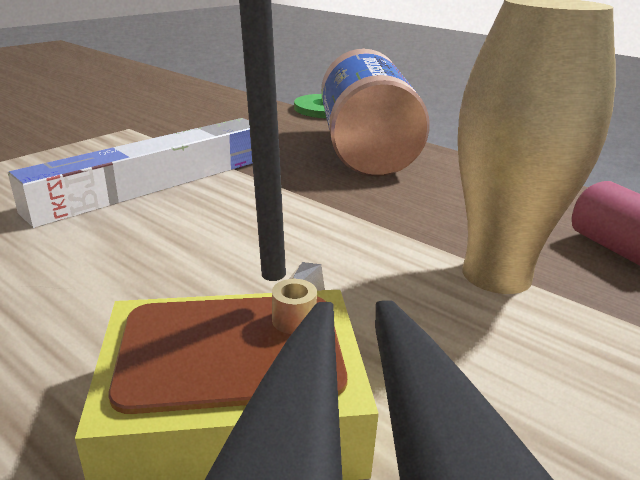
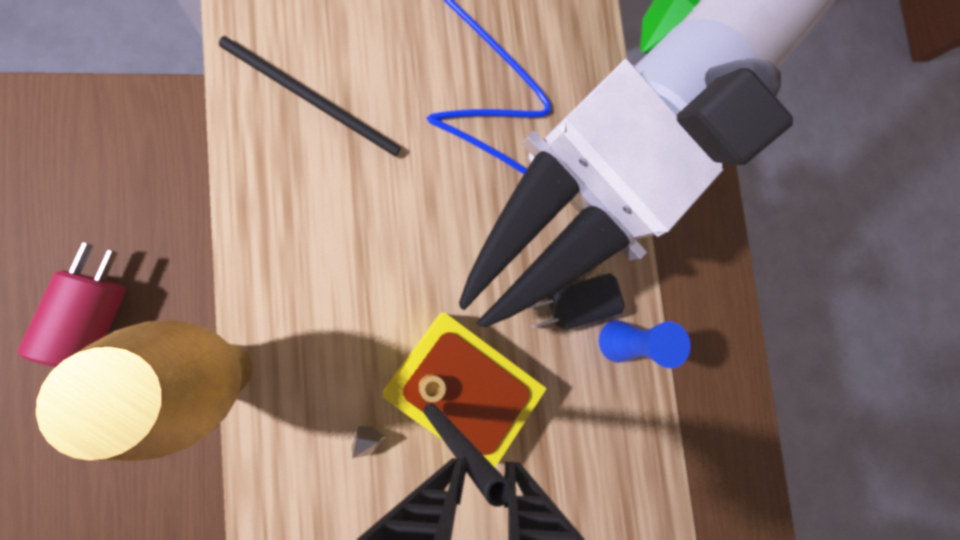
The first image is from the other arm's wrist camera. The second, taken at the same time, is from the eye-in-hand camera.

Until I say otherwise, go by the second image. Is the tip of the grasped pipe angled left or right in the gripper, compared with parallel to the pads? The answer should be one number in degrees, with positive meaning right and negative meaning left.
-17
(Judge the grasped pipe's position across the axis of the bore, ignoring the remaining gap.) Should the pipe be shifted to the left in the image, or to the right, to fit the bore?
It should be shifted to the right.
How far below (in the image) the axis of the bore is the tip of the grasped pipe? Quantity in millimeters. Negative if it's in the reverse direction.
11.3
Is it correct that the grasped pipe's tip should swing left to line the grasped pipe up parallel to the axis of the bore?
no
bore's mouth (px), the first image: x=294, y=291
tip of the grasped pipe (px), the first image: x=273, y=273
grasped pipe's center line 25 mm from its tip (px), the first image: x=269, y=206
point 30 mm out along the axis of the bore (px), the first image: x=295, y=204
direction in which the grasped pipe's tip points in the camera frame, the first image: [0.02, 0.85, 0.53]
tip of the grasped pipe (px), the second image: x=430, y=410
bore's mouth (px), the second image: x=432, y=389
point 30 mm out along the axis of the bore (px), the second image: x=438, y=397
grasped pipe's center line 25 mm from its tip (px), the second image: x=437, y=419
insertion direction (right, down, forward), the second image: [-0.19, 0.12, 0.97]
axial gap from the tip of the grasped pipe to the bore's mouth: 0.4 mm
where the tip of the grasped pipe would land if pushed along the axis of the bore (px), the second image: x=430, y=410
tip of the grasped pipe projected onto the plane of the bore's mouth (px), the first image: x=273, y=275
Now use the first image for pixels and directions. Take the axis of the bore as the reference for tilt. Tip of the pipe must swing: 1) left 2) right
1
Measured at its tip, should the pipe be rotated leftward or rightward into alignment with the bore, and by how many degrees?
Leftward, 3°
